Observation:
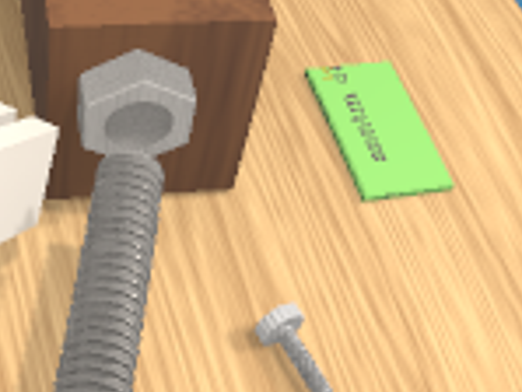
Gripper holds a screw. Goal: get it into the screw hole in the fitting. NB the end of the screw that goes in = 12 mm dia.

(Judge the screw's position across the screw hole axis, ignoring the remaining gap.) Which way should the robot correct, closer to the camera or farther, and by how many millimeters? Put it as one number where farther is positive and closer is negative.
+1.5 mm

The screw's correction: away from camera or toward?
Away from the camera.

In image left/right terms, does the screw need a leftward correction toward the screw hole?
No

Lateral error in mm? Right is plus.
-2.9 mm

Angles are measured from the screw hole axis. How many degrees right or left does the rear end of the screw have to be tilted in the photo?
15° right.

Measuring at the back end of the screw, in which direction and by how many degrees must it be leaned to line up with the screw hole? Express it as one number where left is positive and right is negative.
-15°

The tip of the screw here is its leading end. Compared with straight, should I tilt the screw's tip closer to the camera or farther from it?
Closer to the camera.

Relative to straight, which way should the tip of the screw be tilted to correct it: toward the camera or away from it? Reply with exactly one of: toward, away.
toward

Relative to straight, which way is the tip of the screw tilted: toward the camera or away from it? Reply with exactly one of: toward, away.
away
